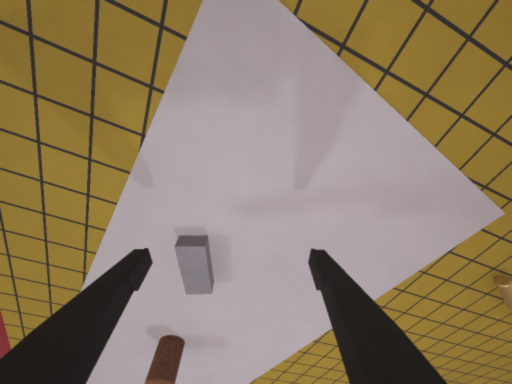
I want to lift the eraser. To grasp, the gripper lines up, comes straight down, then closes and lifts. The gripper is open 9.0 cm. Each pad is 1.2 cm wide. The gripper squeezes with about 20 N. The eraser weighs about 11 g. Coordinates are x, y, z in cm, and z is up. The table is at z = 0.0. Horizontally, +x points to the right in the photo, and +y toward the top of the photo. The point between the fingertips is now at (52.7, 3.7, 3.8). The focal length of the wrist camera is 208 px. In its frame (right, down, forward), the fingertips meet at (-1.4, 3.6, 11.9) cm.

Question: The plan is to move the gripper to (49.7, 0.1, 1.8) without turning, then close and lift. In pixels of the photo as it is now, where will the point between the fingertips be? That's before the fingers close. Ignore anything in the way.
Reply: (195, 271)

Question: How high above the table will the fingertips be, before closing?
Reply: 1.8 cm

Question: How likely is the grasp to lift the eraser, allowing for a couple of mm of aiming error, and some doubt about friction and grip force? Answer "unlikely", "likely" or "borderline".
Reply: unlikely
